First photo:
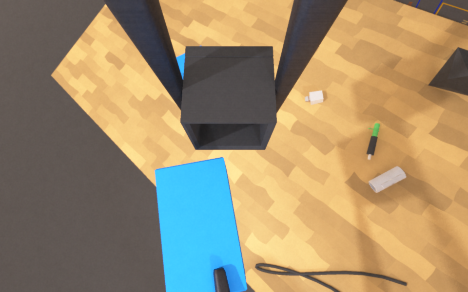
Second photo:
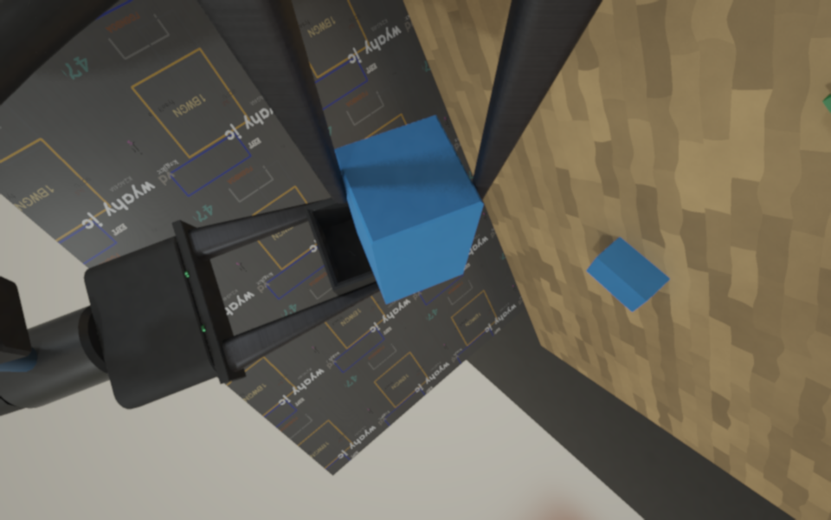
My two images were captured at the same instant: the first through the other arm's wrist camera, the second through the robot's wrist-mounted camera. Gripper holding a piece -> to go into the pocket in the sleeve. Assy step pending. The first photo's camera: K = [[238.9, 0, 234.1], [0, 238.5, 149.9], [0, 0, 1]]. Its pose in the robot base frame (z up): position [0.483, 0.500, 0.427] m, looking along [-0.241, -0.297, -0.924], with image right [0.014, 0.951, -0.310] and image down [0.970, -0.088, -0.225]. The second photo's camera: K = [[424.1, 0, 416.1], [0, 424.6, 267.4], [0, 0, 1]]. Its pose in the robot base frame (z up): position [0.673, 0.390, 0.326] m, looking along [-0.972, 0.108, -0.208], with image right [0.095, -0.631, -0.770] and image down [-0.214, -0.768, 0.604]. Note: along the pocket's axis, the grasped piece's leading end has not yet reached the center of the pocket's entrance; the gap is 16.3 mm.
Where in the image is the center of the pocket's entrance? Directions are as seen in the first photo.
(229, 138)

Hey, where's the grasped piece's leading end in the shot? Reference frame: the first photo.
(195, 169)

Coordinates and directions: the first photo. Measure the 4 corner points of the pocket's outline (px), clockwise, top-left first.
(188, 124), (269, 124), (260, 148), (199, 148)

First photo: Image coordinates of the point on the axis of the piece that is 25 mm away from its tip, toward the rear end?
(200, 205)

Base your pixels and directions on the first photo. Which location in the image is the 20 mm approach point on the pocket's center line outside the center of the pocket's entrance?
(229, 168)

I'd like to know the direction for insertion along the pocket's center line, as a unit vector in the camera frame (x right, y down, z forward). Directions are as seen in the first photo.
[0.00, -0.96, 0.28]

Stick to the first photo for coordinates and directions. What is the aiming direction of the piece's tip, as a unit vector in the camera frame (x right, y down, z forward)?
[-0.18, -0.95, 0.27]

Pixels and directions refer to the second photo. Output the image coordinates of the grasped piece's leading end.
(409, 254)

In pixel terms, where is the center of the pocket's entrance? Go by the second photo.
(361, 232)

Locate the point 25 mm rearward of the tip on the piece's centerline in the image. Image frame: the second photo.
(408, 233)

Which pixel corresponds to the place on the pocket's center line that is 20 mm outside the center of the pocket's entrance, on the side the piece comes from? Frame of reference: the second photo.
(358, 222)

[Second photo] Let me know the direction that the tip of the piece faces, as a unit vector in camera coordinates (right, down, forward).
[0.00, 0.35, 0.94]

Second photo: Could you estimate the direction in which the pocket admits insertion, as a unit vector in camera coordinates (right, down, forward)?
[-0.06, 0.19, 0.98]

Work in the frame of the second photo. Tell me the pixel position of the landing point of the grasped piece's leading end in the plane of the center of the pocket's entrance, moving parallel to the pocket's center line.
(408, 260)

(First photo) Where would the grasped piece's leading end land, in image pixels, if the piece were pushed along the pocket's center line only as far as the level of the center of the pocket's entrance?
(196, 147)

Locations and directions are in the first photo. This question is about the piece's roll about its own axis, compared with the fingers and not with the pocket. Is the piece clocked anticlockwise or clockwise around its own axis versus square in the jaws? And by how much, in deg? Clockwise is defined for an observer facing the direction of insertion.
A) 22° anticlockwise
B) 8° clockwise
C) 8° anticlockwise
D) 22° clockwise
A

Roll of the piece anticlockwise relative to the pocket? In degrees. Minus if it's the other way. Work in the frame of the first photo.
1

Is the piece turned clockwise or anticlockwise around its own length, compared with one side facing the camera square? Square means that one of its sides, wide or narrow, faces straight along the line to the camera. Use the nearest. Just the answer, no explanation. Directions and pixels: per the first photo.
anticlockwise

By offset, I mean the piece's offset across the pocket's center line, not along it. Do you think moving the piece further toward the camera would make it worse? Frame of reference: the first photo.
No

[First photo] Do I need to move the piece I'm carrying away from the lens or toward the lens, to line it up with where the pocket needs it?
I need to move it toward the lens.

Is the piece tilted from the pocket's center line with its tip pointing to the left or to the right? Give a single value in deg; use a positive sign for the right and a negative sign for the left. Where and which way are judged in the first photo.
-10

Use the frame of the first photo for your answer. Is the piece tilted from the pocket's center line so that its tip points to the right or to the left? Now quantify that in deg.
10° left
